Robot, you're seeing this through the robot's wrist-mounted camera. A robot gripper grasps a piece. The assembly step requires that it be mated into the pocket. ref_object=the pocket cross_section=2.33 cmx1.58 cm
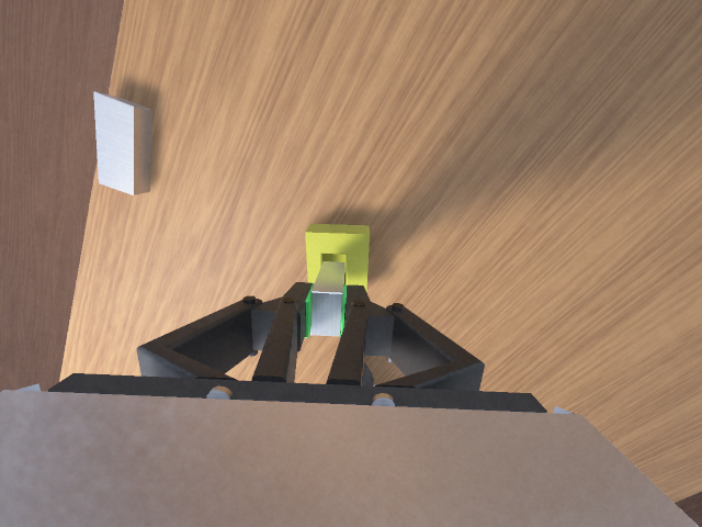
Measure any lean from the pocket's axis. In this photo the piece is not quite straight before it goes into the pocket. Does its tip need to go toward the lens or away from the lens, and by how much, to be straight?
Toward the lens, 9.6°
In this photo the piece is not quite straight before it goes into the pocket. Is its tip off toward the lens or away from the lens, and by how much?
Away from the lens, 9.6°
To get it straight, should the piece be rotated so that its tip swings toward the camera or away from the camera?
Toward the camera
